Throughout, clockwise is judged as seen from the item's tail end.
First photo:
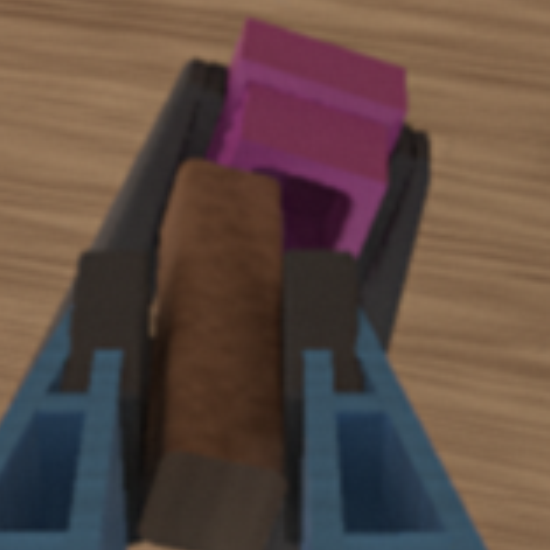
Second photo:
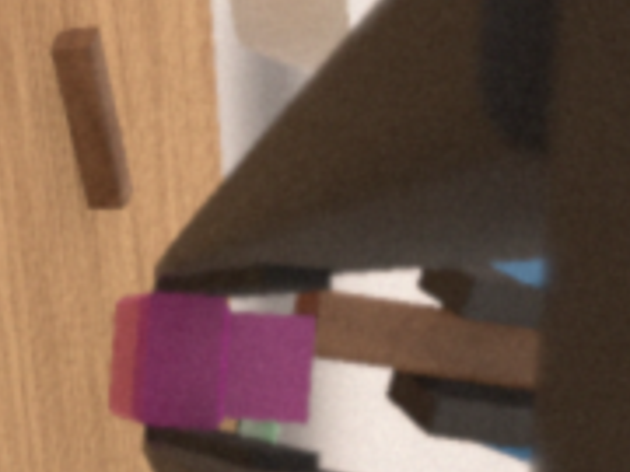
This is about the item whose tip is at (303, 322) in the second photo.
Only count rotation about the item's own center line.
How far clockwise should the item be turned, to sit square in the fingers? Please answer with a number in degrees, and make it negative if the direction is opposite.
-16
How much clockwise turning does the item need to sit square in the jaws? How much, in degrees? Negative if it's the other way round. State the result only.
-16
